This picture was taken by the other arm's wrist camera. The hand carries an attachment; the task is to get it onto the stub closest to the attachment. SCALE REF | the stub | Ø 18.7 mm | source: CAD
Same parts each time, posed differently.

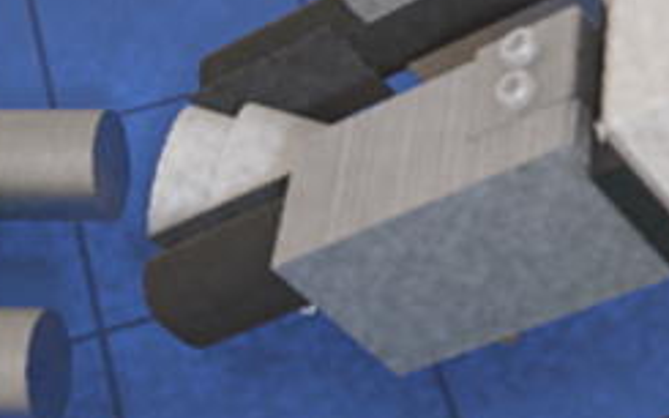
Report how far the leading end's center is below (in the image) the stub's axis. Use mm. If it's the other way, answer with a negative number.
1.2
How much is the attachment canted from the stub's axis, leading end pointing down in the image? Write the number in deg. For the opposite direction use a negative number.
-16.0
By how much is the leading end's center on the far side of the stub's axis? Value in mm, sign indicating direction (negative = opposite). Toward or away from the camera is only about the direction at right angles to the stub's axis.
1.7
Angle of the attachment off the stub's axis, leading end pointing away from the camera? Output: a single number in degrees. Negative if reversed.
-6.3
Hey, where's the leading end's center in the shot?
(171, 173)
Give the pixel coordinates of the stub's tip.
(111, 165)
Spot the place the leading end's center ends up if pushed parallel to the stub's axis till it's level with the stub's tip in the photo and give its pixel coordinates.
(115, 173)
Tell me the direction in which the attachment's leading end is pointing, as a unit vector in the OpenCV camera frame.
[-0.96, -0.27, -0.05]

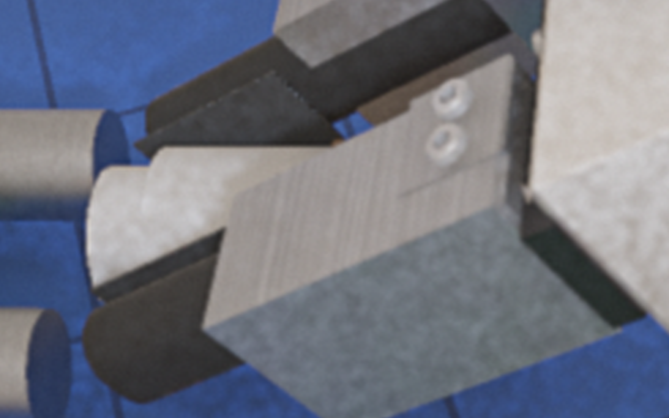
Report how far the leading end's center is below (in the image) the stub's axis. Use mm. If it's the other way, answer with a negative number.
12.0
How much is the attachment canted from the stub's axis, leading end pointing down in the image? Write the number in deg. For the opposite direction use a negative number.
0.0
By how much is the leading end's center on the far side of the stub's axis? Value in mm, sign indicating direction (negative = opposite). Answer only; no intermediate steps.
-7.3
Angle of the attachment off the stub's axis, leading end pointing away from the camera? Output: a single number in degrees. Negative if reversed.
-0.1
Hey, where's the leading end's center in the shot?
(112, 239)
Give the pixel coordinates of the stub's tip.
(111, 165)
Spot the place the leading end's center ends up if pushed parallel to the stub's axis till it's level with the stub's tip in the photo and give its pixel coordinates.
(97, 239)
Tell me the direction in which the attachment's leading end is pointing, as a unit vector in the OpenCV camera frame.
[-1.00, -0.01, 0.08]

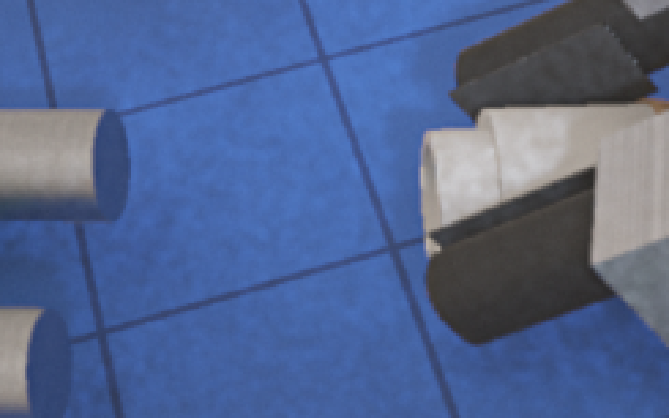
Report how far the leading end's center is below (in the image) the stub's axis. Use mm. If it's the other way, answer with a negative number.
5.8
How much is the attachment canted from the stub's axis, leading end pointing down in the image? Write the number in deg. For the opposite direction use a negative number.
2.6
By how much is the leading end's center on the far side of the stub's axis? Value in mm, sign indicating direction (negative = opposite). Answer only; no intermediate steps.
1.6
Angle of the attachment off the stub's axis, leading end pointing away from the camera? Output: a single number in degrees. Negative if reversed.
-16.8
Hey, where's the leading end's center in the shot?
(430, 202)
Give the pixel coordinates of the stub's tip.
(111, 165)
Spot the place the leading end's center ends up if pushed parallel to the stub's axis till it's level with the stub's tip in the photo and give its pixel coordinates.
(115, 200)
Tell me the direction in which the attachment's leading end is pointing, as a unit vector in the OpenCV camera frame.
[-0.98, 0.06, -0.20]

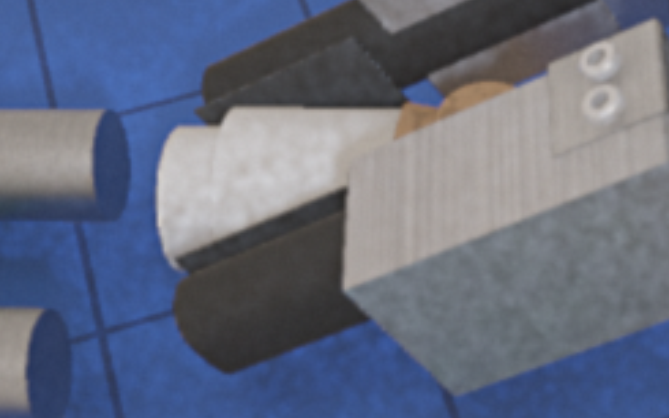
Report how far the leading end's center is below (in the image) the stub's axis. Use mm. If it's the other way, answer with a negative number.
5.5
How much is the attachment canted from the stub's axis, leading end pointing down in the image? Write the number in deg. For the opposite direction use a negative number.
-0.8
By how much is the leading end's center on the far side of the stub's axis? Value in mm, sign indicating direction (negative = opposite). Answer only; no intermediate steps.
-7.0
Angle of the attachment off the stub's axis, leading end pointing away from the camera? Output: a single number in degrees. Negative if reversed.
0.4
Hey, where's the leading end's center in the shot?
(180, 199)
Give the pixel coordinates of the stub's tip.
(111, 165)
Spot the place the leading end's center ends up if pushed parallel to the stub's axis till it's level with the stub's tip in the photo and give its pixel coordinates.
(97, 199)
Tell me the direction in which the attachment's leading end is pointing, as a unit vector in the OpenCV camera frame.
[-1.00, -0.03, 0.09]

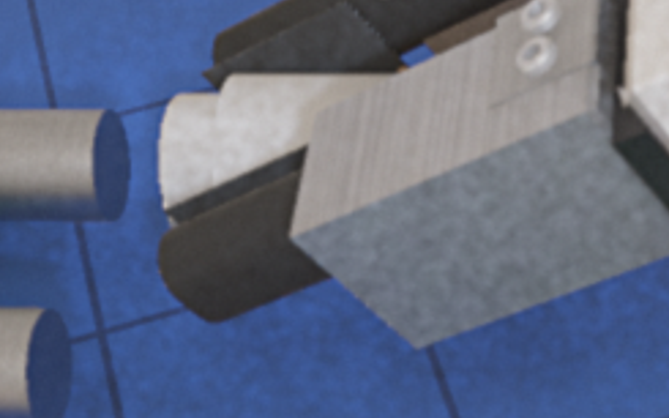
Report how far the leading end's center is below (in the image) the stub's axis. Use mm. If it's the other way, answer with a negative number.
0.0
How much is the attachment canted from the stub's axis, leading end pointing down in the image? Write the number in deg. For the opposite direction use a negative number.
0.0
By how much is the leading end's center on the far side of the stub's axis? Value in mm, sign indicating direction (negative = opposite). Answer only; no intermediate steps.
0.0
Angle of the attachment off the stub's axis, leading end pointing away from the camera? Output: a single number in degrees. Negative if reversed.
0.0
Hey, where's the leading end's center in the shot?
(181, 165)
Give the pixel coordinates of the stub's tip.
(111, 165)
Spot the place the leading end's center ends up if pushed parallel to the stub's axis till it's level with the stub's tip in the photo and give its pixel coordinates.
(111, 165)
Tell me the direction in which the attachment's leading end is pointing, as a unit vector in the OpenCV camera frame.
[-1.00, -0.01, 0.08]
